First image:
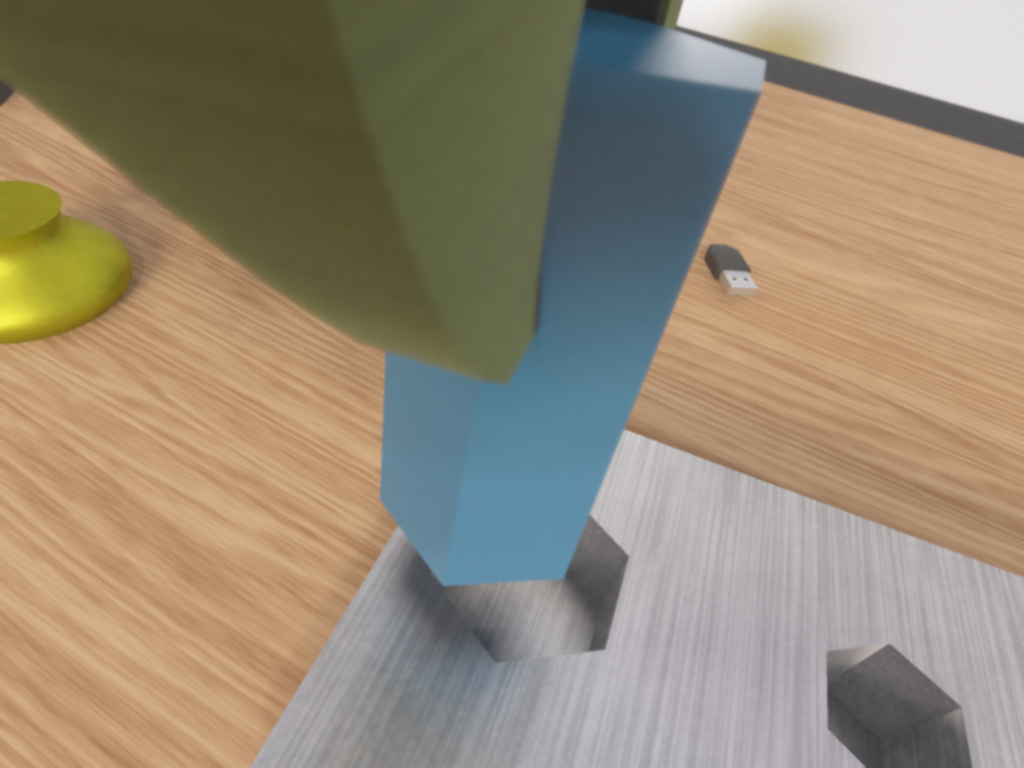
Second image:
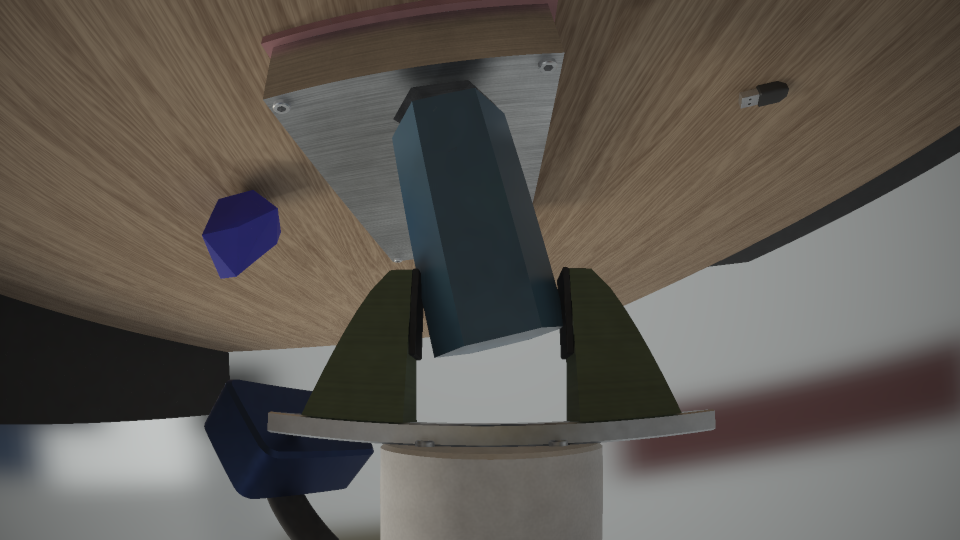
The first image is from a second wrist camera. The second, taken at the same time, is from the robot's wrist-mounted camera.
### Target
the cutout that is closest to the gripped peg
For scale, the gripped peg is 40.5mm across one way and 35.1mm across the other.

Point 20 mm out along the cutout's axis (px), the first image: [551, 510]
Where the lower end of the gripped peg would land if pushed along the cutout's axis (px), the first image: [483, 536]
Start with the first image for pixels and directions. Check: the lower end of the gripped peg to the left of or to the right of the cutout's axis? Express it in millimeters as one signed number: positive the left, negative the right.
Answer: 11
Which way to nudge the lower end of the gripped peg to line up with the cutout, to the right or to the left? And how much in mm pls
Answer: Right, 11 mm
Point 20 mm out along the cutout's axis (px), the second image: [448, 154]
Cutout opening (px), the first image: [533, 564]
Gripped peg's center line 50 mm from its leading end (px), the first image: [544, 259]
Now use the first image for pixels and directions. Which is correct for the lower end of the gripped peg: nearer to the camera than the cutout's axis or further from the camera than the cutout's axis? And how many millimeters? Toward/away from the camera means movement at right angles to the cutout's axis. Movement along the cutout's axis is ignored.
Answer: Further, 3 mm
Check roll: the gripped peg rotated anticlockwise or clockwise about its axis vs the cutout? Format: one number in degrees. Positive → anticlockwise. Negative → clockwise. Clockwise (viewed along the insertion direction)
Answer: 0
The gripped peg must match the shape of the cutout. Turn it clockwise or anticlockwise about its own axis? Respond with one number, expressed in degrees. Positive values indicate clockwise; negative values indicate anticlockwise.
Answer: 0
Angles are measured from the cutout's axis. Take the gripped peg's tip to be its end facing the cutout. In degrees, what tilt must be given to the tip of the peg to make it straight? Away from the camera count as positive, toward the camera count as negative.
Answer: +6°
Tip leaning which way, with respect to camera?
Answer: Toward the camera.
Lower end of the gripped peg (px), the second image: [448, 124]
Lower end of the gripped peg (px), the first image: [490, 497]
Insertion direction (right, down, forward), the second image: [-0.12, -0.96, 0.25]
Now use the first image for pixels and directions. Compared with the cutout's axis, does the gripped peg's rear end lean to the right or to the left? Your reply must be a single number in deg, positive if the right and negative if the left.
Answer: 1
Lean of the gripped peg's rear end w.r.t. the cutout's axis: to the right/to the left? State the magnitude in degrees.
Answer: Right, 1 deg
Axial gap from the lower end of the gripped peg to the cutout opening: 14 mm
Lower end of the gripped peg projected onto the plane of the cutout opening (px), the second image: [444, 93]
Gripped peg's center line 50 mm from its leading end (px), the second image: [480, 257]
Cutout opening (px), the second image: [444, 111]
